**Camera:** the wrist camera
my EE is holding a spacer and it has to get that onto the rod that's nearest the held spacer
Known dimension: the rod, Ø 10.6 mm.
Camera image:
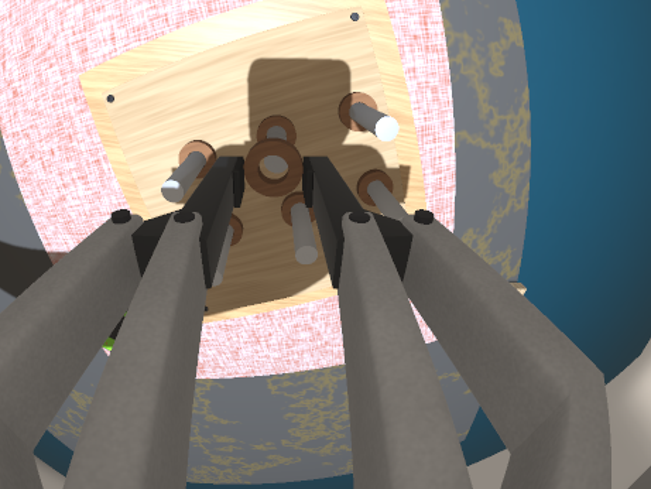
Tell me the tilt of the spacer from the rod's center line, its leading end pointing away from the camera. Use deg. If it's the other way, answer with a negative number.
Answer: -1.7

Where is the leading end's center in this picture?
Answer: [274, 165]

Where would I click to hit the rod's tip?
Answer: [276, 160]

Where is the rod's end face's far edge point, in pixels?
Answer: [276, 173]

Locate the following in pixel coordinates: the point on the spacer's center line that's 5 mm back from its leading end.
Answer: [273, 169]

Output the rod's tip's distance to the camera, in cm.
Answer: 13.4 cm

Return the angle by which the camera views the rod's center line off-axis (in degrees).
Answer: 16.7°

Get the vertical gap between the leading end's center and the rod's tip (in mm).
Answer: 8 mm

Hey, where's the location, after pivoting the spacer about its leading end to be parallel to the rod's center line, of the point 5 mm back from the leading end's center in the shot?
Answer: [274, 169]

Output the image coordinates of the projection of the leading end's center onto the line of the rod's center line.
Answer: [276, 166]

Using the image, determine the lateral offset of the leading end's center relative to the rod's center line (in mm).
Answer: 1 mm
